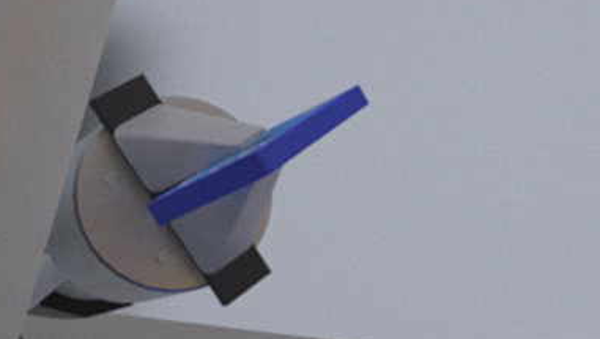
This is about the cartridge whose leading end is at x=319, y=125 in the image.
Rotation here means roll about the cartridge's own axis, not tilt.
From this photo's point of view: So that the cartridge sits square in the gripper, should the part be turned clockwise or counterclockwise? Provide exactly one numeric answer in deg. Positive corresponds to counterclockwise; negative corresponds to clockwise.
+1
